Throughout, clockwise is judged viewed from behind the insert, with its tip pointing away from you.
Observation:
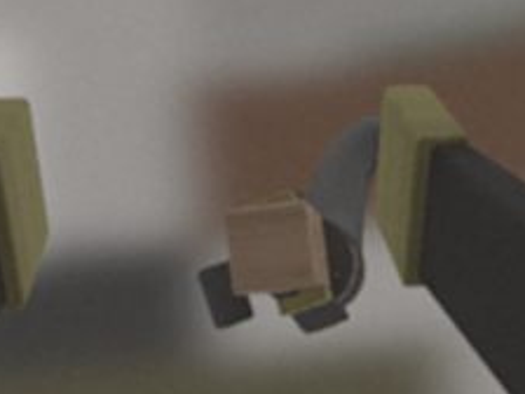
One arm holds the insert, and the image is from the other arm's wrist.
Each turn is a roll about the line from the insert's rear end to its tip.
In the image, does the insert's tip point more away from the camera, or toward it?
Toward
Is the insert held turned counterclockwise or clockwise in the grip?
Counterclockwise
